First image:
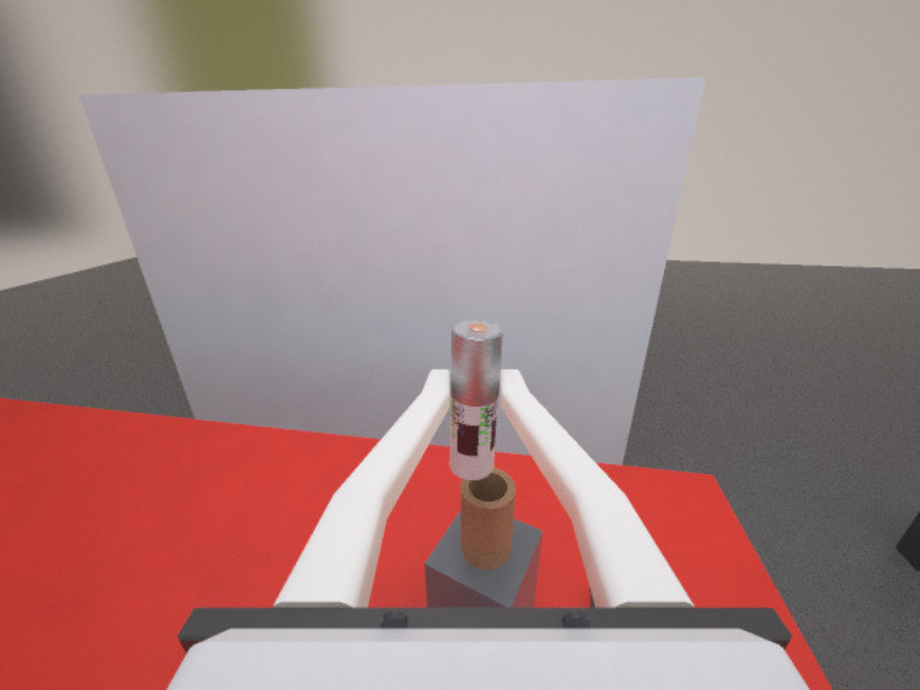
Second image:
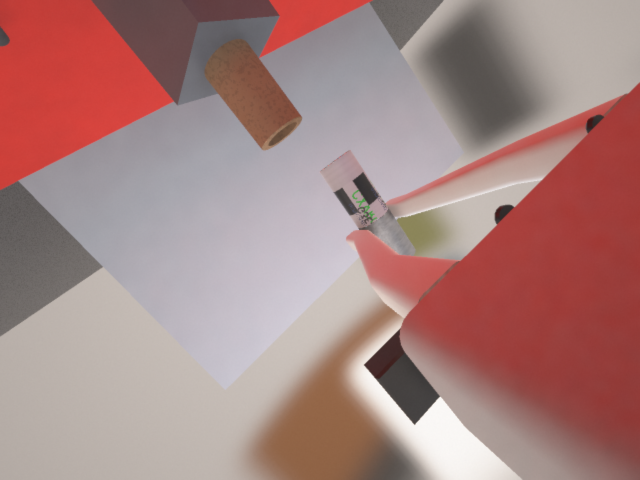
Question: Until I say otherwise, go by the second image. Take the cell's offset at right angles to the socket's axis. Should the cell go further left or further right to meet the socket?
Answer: left
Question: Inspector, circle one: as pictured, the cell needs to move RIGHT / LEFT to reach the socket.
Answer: Left
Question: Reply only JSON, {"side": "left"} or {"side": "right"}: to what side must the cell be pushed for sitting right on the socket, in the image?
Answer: {"side": "left"}
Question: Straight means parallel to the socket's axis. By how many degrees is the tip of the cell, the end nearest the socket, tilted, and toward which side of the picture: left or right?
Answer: 2.3° to the right
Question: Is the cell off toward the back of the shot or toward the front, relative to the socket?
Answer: Toward the front
